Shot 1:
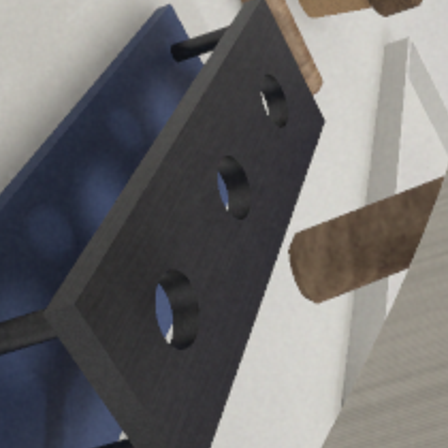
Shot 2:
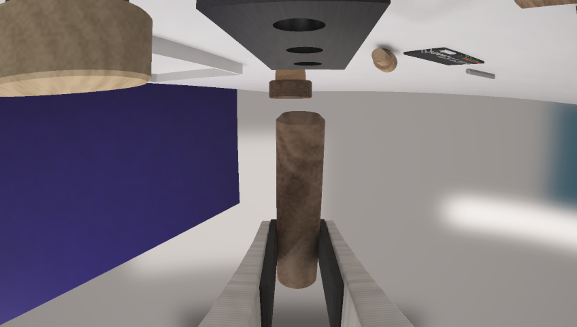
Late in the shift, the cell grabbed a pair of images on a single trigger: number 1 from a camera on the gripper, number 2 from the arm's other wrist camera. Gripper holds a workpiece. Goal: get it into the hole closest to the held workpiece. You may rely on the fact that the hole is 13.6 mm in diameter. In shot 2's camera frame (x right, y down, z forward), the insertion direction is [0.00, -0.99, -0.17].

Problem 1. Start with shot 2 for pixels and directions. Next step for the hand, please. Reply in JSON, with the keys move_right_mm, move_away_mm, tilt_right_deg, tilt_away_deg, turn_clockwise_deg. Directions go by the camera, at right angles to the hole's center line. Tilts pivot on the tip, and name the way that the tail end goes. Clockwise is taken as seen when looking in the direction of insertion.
{"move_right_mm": -0.3, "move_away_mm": 0.2, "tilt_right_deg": 1, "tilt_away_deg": -10, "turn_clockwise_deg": 0}
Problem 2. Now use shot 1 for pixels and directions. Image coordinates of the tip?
[299, 271]
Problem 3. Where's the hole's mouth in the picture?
[178, 309]
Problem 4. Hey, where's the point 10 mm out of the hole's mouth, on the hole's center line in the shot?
[230, 292]
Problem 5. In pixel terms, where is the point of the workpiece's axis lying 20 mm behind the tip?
[409, 228]
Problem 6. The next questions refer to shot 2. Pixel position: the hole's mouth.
[299, 25]
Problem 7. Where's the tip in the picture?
[300, 114]
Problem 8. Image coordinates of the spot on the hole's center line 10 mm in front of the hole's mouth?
[299, 63]
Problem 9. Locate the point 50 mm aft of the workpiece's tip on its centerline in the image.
[296, 273]
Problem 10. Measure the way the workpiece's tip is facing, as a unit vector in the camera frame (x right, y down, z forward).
[0.01, -0.94, -0.34]
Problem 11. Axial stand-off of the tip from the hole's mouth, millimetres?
23.1 mm
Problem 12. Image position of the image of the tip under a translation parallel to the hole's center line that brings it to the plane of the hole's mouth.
[300, 25]
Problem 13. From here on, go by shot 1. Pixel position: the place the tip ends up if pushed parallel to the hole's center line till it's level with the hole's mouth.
[177, 308]
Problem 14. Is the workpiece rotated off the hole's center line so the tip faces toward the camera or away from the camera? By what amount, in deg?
toward, 9°
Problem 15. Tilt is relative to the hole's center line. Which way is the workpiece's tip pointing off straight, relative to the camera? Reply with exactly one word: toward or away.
toward
